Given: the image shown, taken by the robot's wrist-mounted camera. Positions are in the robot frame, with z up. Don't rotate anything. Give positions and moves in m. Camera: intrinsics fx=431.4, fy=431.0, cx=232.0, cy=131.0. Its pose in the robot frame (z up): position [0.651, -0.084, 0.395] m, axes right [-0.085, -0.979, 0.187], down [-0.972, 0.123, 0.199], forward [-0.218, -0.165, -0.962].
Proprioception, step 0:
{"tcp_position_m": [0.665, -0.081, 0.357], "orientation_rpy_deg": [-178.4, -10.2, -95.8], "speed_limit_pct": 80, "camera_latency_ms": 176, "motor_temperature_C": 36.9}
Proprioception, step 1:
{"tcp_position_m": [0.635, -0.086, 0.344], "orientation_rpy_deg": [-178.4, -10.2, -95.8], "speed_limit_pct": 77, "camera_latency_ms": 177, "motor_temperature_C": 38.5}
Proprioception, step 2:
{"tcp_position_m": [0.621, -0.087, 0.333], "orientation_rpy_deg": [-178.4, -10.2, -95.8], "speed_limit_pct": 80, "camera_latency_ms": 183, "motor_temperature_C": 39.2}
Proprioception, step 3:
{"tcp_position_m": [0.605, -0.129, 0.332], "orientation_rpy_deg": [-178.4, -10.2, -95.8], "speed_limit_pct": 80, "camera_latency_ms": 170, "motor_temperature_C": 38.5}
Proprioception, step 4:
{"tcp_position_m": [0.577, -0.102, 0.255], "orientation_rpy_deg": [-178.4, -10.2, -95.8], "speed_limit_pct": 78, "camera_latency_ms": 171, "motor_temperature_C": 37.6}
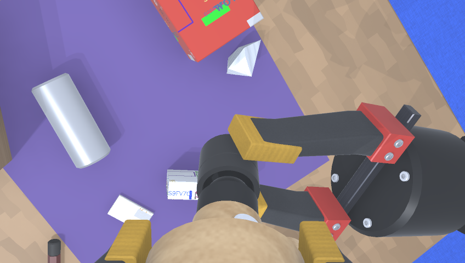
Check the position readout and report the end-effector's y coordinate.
-0.102 m
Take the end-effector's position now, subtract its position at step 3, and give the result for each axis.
[-0.028, 0.027, -0.077]
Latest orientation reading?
[-178.4, -10.2, -95.8]
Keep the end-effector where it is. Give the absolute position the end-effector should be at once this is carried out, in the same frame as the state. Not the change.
[0.577, -0.102, 0.255]
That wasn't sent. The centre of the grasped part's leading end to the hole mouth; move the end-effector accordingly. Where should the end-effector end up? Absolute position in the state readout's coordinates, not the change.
[0.577, -0.102, 0.254]
